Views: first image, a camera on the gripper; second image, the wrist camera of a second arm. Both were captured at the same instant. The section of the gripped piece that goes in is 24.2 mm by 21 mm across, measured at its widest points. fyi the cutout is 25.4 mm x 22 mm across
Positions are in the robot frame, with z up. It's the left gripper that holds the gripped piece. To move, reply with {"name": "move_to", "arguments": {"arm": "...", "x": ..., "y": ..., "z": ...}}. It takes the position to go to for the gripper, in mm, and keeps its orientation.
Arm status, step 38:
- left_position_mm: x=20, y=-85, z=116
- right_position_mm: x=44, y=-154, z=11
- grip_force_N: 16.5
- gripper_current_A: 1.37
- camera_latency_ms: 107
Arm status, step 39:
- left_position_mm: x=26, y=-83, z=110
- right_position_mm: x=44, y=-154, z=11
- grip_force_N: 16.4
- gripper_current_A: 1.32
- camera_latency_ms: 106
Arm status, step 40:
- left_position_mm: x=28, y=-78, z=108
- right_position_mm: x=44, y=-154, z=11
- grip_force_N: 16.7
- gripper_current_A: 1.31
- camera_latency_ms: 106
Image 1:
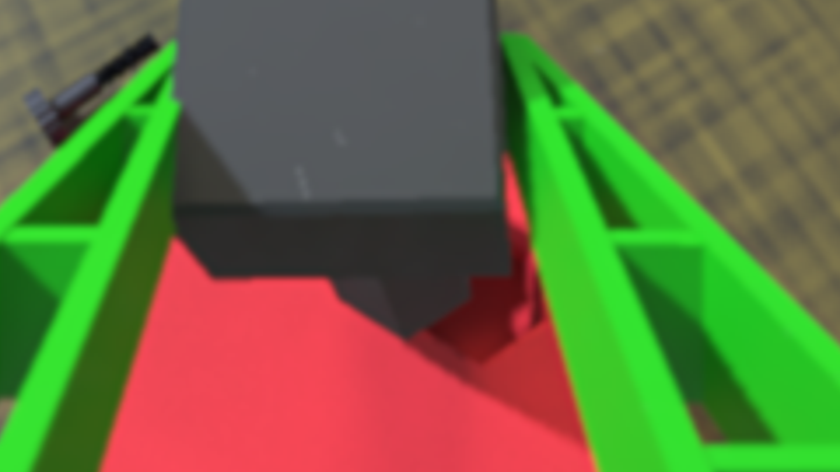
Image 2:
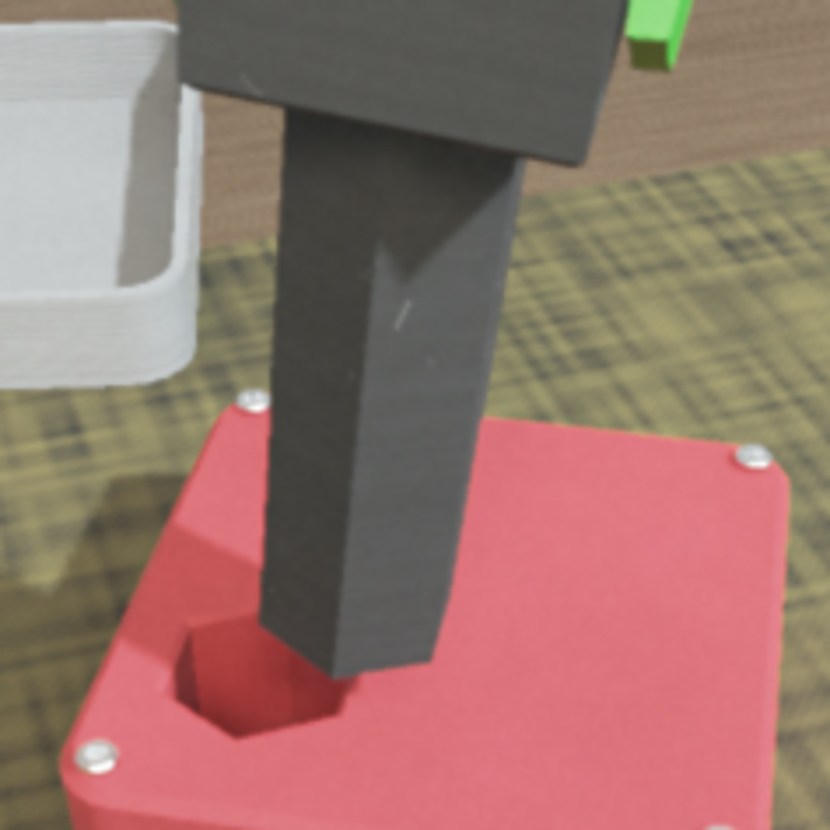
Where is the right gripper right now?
x=44, y=-154, z=11

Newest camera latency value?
106 ms

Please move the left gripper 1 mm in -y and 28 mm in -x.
{"name": "move_to", "arguments": {"arm": "left", "x": 0, "y": -79, "z": 108}}
